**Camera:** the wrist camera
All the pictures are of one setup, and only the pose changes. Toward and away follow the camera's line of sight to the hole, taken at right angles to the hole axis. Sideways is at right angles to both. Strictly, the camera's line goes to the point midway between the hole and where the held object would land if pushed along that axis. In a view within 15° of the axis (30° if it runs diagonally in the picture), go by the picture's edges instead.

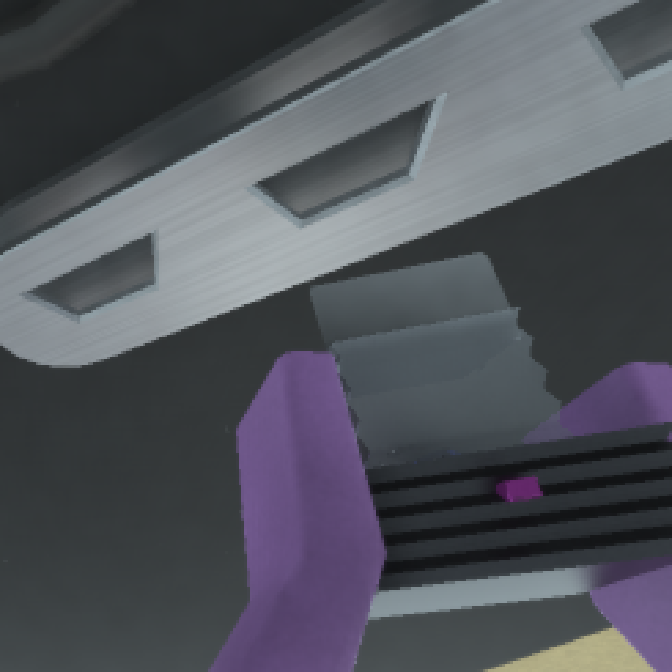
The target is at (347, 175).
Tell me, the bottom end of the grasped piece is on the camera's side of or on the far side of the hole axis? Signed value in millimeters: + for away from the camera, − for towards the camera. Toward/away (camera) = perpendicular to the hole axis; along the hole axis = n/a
5.3
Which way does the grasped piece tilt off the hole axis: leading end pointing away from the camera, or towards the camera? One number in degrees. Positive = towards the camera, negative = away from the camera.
8
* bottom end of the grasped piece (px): (386, 289)
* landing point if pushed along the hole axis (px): (355, 201)

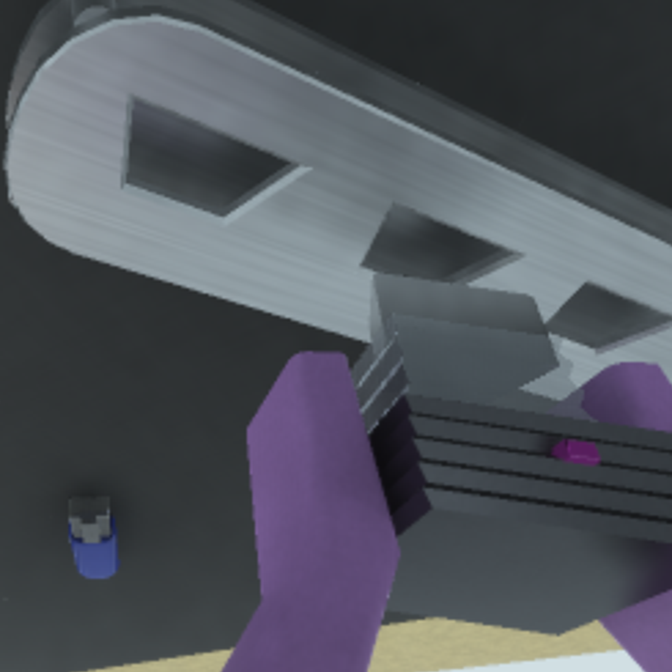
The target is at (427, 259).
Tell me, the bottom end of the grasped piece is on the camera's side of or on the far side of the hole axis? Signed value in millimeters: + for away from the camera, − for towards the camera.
-2.4
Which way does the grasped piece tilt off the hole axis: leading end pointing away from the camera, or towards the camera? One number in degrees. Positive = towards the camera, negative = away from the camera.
-8
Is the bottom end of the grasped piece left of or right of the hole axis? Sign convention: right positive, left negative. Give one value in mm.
-1.5
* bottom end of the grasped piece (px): (433, 306)
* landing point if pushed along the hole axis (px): (413, 255)

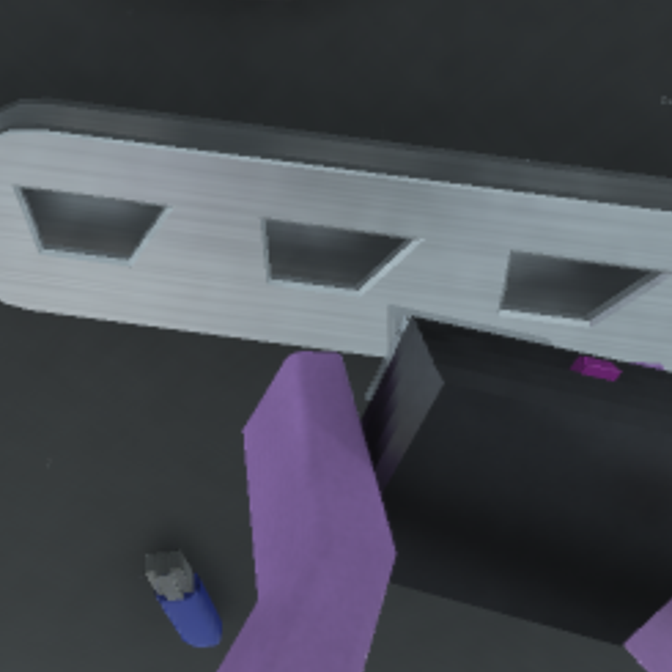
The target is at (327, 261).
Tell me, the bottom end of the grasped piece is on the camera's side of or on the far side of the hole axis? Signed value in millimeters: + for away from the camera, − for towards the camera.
9.3
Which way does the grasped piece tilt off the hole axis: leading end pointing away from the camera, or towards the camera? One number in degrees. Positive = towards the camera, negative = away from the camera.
-17
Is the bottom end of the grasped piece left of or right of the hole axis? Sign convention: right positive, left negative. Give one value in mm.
12.0
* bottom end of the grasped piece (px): (449, 346)
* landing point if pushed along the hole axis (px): (418, 271)
